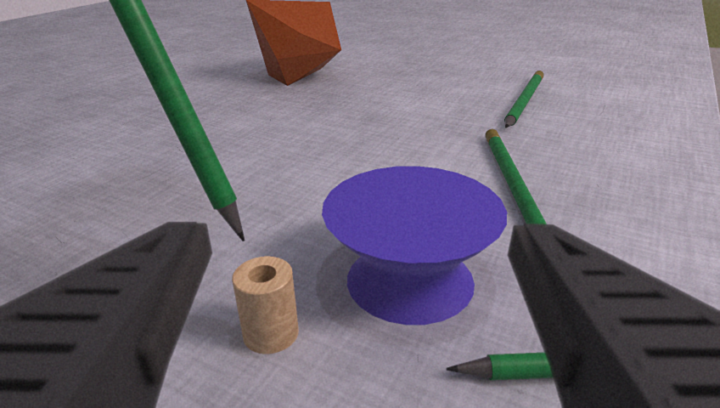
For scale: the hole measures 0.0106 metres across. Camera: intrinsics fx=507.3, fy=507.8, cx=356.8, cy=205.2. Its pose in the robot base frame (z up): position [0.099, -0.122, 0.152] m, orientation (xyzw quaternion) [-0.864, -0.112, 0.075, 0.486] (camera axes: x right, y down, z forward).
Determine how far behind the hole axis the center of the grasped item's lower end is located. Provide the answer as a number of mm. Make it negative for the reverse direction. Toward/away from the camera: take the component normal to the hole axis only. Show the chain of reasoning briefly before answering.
Leading end at (243, 240), hole at (262, 273)
Gap along the axis ≈ 13.5 mm
Pushed straight in, it lands at (248, 269)
Its miss has a component of 6.4 px away from the viewer
Scale that way ≈ 1.6 px/mm
Offset = 6.4 / 1.6 = 4.0 mm
Answer: 4.0
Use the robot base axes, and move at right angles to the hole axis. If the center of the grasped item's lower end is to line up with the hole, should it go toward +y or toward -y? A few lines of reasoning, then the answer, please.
Move to the right ≈ 4.8 mm, along [0.86, 0.51, 0.00]
Move away from the viewer ≈ -4.0 mm, along [-0.51, 0.86, 0.00]
y: 4.8 × 0.51 + -4.0 × 0.86 = -1.0 mm
Answer: -y
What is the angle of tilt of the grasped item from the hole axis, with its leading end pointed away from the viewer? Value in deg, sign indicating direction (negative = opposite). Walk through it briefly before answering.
If it were straight, the grasped item would be seen about 56° from end-on
It's seen about 73° from end-on
Its back end leans 73 - 56 = 17° away from the viewer, so its leading end points toward the viewer
Answer: -17
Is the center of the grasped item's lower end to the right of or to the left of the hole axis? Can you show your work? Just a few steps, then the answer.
Leading end at (243, 240), hole at (262, 273)
Gap along the axis ≈ 13.5 mm
Pushed straight in, it lands at (248, 269)
Its miss has a component of 12.9 px to the left
Scale that way ≈ 2.68 px/mm
Offset = 12.9 / 2.68 = 4.8 mm
Answer: Left
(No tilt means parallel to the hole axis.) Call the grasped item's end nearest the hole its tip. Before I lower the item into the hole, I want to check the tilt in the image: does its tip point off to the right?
Yes
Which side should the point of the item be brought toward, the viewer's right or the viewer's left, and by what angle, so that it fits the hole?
The viewer's left, 16°
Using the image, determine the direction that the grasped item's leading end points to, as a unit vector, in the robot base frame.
[0.37, -0.09, -0.93]
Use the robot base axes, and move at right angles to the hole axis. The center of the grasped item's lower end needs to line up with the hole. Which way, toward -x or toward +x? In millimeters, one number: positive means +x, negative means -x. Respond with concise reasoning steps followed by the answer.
Move to the right ≈ 4.8 mm, along [0.86, 0.51, 0.00]
Move away from the viewer ≈ -4.0 mm, along [-0.51, 0.86, 0.00]
x: 4.8 × 0.86 + -4.0 × -0.51 = 6.2 mm
Answer: 6.2
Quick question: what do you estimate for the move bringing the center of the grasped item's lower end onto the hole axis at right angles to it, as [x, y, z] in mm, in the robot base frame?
[6.2, -1.0, 0.0]
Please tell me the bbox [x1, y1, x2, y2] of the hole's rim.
[248, 265, 276, 282]
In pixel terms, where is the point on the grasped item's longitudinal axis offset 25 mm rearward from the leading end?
(213, 180)
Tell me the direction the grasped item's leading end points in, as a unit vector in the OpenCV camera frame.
[0.35, 0.88, 0.32]
